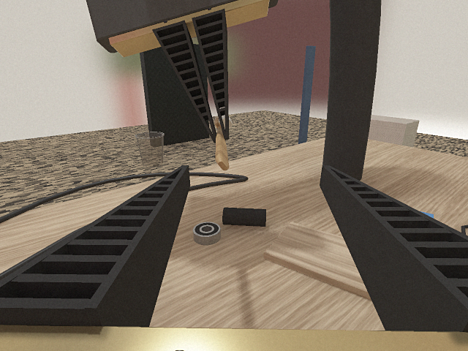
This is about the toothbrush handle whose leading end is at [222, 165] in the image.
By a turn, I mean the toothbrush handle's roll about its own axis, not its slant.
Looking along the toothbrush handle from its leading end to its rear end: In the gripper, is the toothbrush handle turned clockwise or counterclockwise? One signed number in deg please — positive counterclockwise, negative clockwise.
21.7
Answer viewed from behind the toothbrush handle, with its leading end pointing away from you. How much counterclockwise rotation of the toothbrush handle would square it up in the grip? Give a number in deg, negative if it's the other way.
21.7
